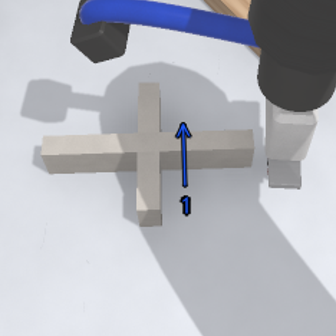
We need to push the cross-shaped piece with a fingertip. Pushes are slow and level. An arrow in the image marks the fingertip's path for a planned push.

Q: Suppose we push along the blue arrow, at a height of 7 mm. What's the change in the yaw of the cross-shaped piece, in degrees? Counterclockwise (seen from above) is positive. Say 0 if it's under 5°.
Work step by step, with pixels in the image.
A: The push goes from (185, 185) to (183, 124).
In the image, it goes mostly up.
The center of mass is at (149, 152). Projected to the push's height, it's at (150, 157).
The push's line passes right of the center of mass.
Pushing up, right of the center of mass, turns it counterclockwise.
Answer: 35
